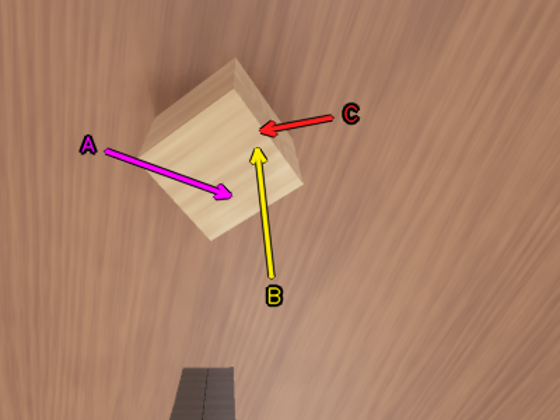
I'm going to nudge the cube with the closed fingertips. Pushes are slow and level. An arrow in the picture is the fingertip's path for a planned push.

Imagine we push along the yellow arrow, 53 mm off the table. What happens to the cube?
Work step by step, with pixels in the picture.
The push goes from (271, 276) to (257, 150).
In the picture, it goes mostly up.
The center of mass is at (223, 148). Projected to the push's height, it's at (221, 166).
The push's line passes right of the center of mass.
Pushing up, right of the center of mass, turns it counterclockwise.
Answer: It slides, and turns counterclockwise by about 40° (seen from above).
